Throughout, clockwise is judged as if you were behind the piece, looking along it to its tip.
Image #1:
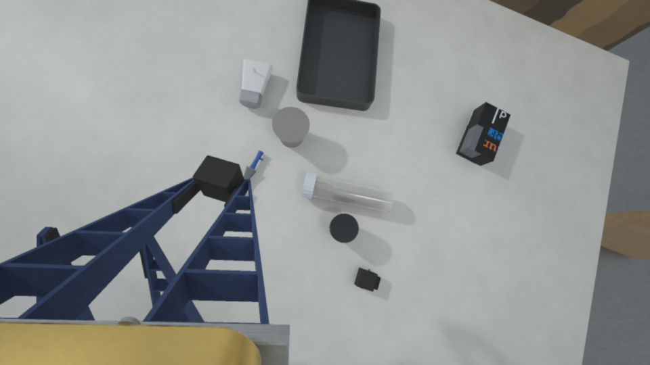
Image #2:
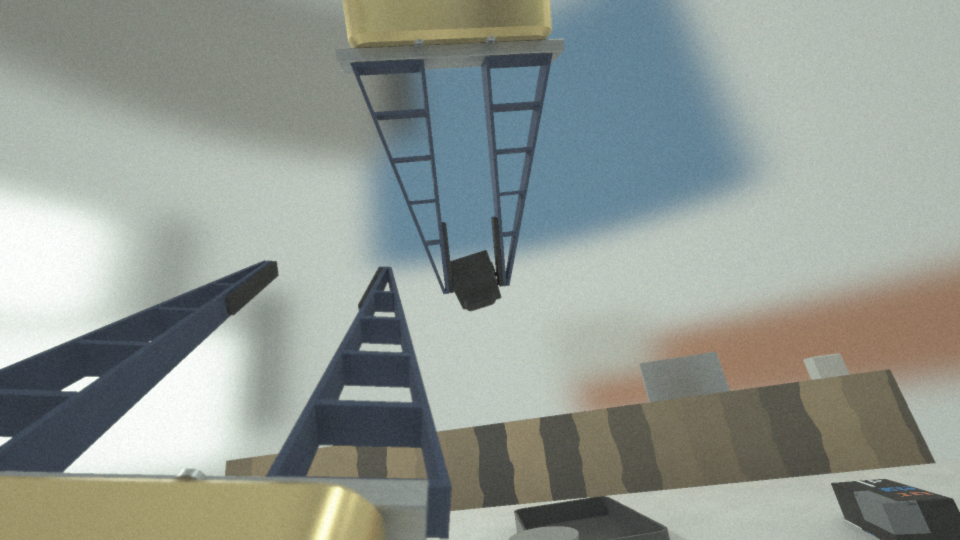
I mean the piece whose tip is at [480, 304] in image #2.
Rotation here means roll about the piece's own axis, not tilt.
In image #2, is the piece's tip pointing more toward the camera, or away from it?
Toward
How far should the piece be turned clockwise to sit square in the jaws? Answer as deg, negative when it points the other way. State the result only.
-15.7
